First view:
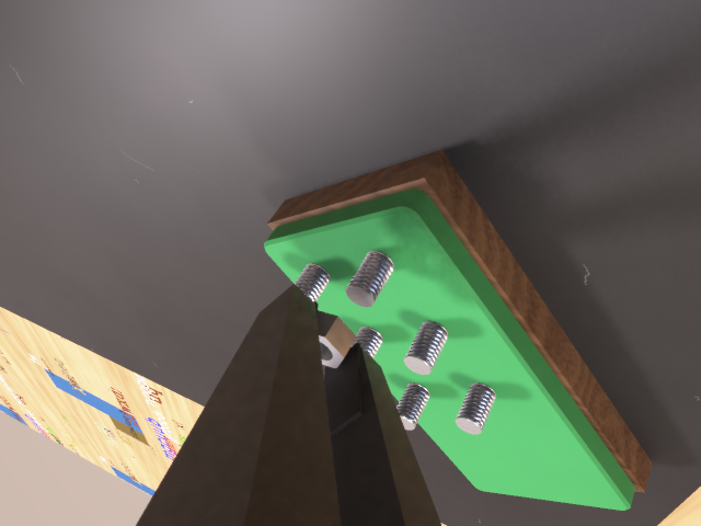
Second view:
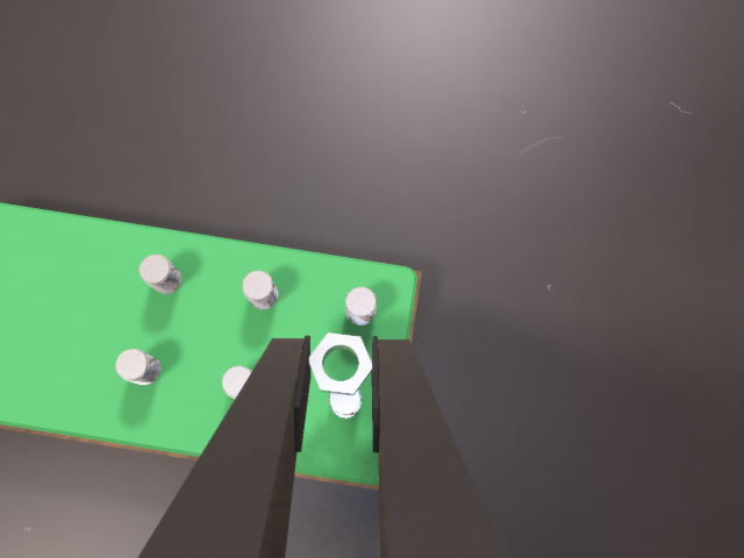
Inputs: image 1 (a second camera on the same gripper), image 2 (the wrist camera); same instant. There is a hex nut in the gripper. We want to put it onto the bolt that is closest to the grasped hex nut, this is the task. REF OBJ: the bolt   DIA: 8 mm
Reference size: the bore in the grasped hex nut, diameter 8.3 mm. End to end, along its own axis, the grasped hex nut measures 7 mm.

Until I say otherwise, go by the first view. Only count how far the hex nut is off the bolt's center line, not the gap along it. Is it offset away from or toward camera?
Away
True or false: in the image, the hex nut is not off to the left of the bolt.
False
